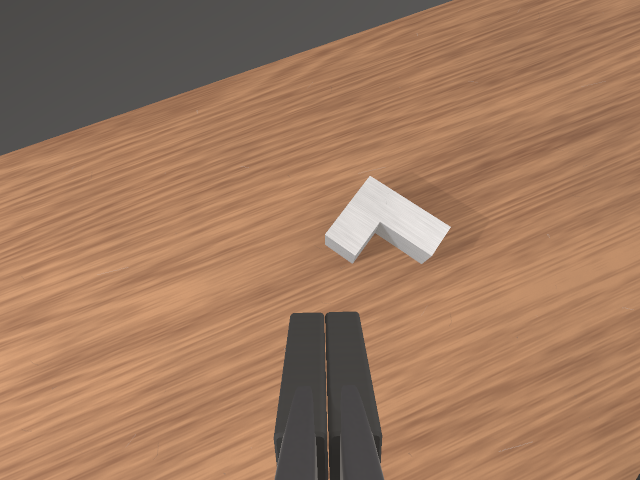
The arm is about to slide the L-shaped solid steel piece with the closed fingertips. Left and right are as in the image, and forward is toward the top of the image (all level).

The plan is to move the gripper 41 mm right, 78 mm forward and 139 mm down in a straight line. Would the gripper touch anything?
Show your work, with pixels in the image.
Path of the gripper's tip: (325, 331) to (380, 226)
Height above the table: 164 mm to 25 mm
After 159 mm, a finger hits the L-shaped solid steel piece at (370, 235).
Answer: Yes
